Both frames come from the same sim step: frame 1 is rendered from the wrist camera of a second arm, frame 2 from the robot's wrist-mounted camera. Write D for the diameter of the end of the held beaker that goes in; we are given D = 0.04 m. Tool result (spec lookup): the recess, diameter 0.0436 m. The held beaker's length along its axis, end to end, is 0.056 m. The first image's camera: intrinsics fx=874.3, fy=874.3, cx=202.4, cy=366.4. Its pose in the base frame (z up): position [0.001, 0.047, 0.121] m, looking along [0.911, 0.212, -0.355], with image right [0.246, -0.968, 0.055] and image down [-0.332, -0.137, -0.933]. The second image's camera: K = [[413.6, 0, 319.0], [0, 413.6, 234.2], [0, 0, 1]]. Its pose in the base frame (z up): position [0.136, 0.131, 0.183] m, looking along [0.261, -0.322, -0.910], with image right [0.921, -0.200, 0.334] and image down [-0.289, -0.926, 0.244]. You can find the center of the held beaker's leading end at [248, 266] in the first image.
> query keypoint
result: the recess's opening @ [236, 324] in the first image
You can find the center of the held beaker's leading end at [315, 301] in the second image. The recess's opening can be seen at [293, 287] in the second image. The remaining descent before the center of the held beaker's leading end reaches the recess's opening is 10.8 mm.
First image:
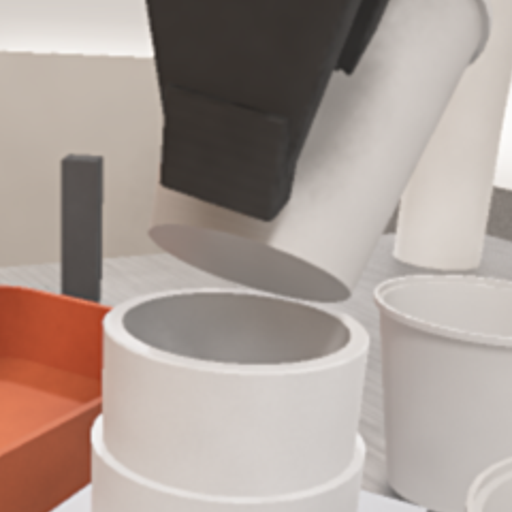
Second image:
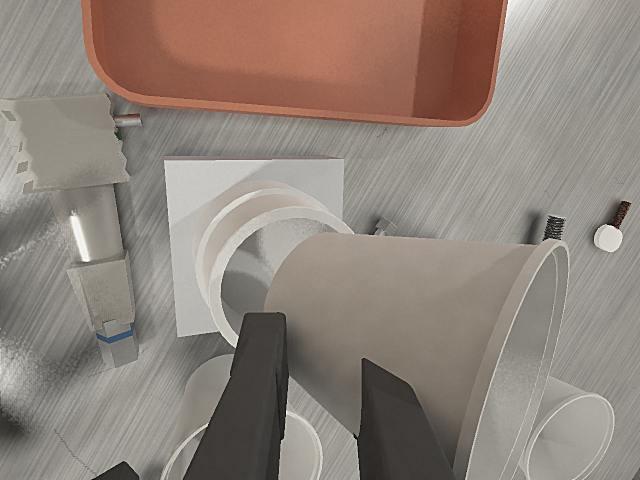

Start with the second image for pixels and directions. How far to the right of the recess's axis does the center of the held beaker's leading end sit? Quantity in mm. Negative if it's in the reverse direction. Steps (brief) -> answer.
Leading end at [315, 301], recess at [293, 287]
Gap along the axis ≈ 10.8 mm
Pushed straight in, it lands at [303, 287]
Its miss has a component of 10.0 px to the right
Scale that way ≈ 3.17 px/mm
Offset = 10.0 / 3.17 = 3.2 mm
=> 3.2
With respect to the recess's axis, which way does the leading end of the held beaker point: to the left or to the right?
left
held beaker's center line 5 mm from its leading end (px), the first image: [256, 241]
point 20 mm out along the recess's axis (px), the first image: [243, 220]
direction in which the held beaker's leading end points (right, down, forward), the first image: [-0.31, 0.95, -0.09]
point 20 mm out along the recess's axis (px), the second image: [315, 315]
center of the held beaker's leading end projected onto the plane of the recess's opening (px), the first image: [244, 320]
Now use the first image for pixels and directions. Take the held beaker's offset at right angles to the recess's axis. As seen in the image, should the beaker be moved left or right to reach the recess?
Left
